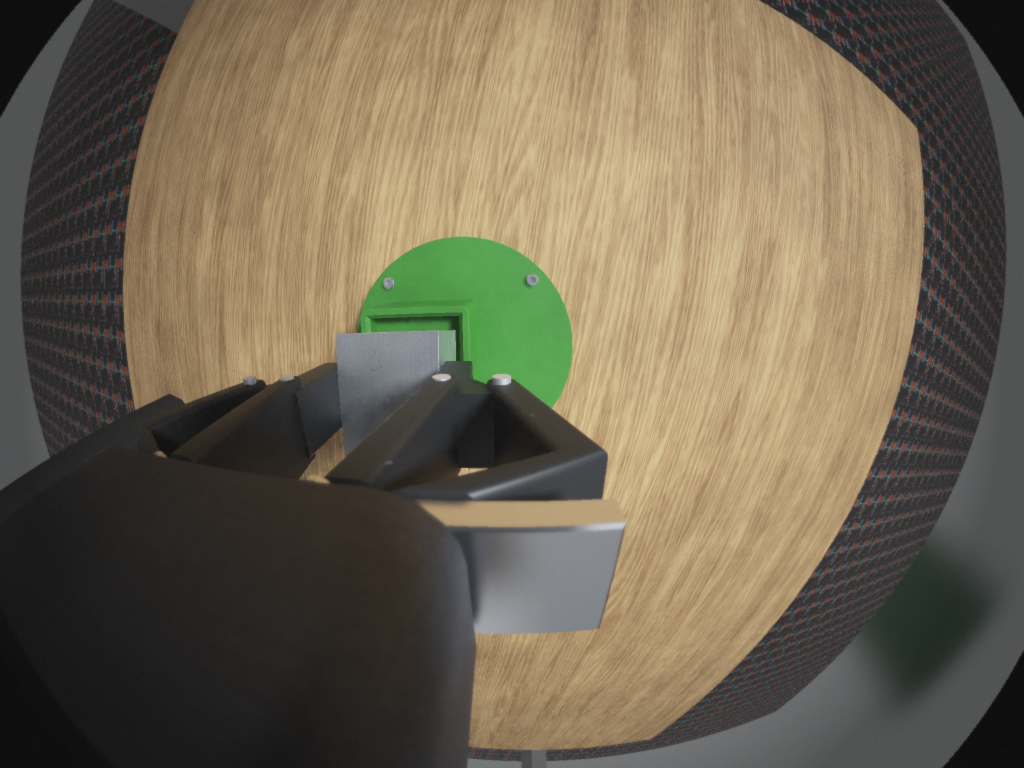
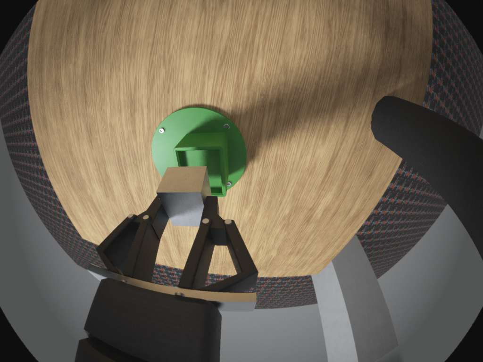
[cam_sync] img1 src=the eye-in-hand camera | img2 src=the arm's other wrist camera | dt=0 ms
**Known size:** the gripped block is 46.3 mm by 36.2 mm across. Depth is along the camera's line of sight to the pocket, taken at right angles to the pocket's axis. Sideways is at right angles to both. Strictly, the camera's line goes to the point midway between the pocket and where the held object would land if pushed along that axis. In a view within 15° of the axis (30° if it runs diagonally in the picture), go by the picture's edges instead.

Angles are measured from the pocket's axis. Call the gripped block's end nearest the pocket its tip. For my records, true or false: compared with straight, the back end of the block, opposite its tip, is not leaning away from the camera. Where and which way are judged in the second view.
False

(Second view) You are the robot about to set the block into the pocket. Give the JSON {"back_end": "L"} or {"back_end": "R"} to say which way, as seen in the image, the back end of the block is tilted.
{"back_end": "R"}

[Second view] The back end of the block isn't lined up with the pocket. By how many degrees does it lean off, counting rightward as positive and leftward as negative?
+4.6°

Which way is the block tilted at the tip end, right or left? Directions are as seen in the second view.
Left

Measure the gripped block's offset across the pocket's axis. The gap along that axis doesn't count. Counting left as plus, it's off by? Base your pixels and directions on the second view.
4.3 mm

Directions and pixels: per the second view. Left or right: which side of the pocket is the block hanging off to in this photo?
left

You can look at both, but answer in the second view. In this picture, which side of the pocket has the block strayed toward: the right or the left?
It has strayed toward the left.
